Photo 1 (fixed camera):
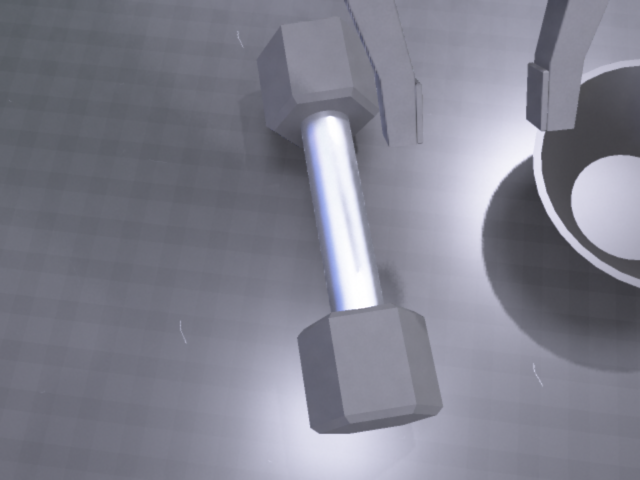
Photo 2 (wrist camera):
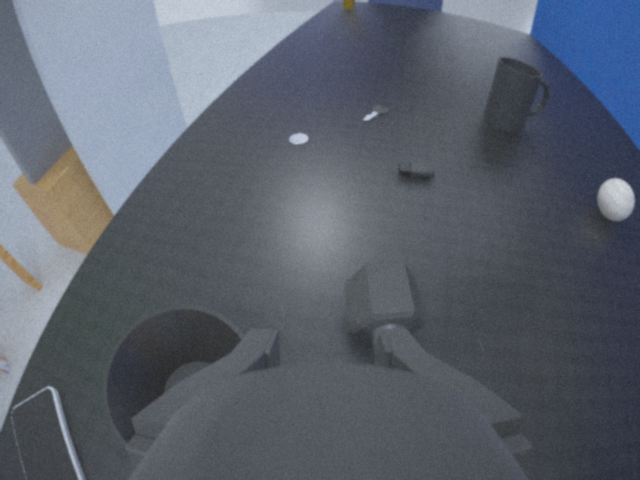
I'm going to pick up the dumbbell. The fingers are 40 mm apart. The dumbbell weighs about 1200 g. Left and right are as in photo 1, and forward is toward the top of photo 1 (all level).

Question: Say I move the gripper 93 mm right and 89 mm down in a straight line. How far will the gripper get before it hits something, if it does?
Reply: About 88 mm
